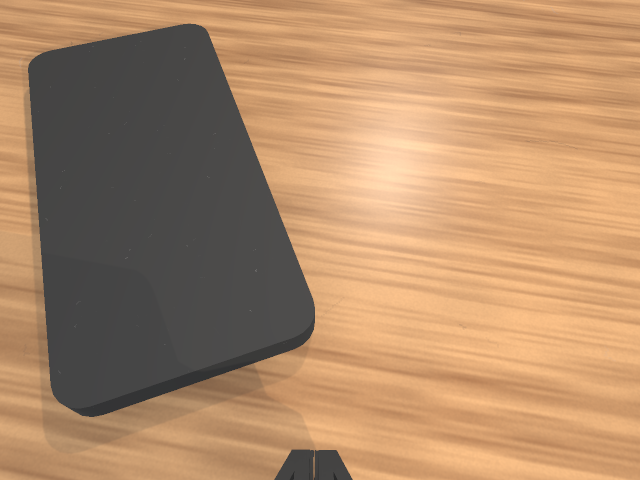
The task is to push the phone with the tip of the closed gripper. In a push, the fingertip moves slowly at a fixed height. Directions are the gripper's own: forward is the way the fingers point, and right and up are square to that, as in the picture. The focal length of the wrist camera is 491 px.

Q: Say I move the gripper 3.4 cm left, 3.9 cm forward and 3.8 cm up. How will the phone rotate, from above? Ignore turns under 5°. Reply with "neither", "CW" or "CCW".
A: neither

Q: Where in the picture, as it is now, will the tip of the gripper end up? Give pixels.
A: (204, 271)

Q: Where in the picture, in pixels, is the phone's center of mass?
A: (151, 174)
